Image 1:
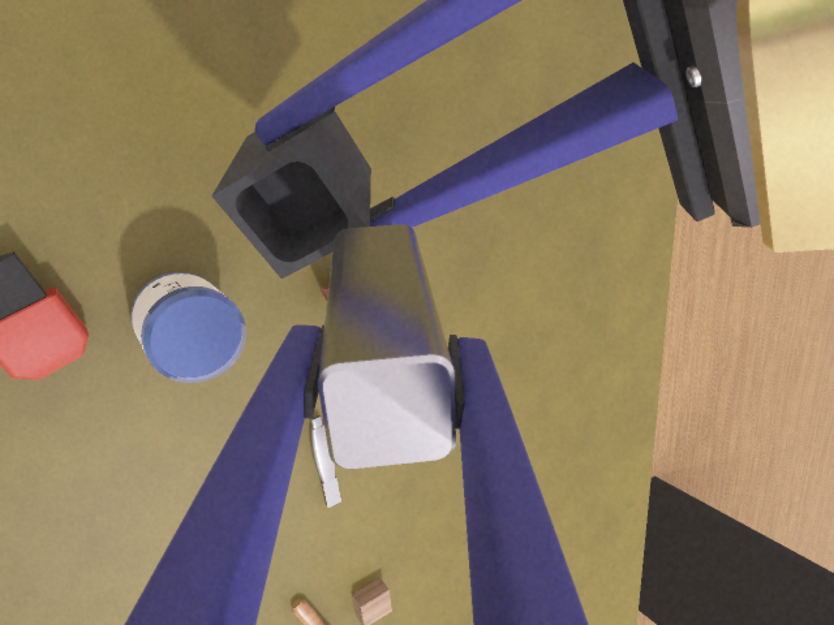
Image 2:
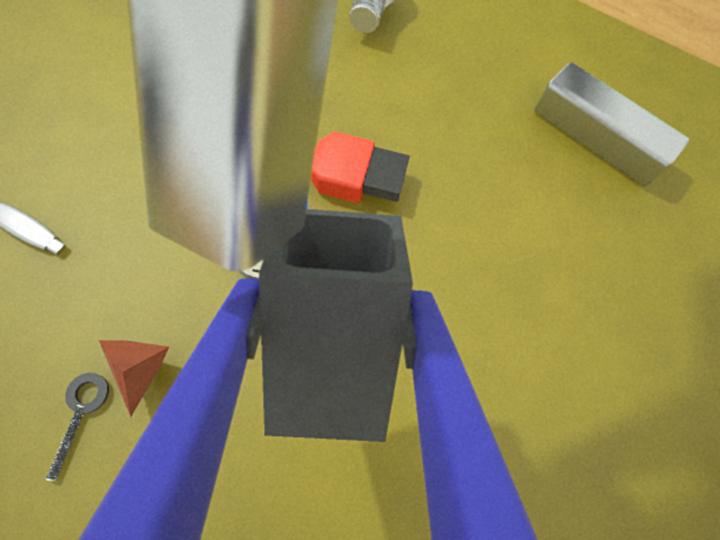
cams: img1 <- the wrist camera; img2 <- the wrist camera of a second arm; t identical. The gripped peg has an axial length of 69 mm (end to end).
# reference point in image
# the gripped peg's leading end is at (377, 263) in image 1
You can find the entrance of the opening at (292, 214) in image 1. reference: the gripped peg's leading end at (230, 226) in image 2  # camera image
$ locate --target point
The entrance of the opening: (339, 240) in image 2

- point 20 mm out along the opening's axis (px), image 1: (283, 249)
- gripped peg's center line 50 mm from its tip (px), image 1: (385, 358)
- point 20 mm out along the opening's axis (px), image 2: (345, 155)
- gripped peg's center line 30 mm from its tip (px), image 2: (236, 62)
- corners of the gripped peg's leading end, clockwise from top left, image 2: (145, 227), (222, 186), (305, 225), (239, 276)
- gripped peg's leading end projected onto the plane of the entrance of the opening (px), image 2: (233, 269)
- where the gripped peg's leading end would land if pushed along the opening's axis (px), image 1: (377, 246)
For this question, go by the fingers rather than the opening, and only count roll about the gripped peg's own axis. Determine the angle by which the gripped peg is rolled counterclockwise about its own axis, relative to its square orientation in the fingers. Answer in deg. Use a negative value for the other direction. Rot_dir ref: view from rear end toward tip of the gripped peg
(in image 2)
8
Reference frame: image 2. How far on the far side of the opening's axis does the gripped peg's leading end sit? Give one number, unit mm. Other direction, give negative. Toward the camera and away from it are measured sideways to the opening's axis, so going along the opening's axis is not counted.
-12.5
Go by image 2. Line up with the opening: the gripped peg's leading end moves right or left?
right
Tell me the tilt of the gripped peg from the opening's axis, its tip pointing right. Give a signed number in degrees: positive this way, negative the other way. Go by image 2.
-6
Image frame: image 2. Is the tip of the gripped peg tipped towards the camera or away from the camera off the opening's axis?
away
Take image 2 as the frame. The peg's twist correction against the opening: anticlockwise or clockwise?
The twist correction is anticlockwise.
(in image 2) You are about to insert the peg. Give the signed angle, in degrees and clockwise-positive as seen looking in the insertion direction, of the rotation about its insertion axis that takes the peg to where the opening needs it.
-27°
